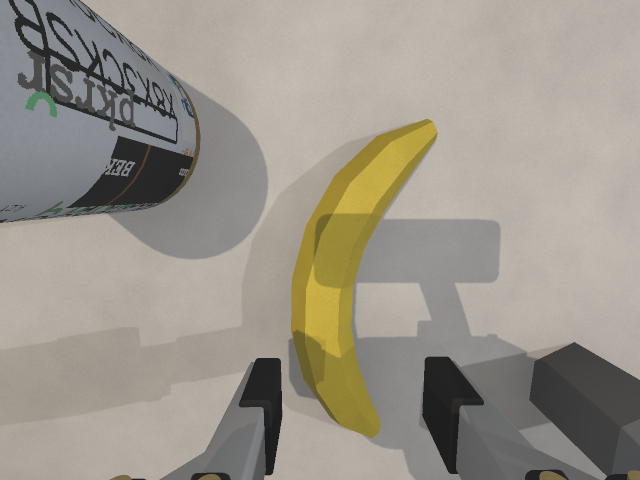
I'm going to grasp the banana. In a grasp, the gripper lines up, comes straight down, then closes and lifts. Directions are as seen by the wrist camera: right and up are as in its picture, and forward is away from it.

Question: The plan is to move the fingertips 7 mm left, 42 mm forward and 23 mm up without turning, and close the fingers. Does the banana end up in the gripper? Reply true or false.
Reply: true

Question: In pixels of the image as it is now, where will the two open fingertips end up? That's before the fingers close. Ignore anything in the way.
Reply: [276, 292] and [375, 292]

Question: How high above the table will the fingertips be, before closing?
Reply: 7 mm

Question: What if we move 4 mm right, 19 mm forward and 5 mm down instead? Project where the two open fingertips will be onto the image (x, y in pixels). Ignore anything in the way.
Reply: [298, 376] and [416, 375]

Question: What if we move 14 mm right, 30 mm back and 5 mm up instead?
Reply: [329, 432] and [532, 430]
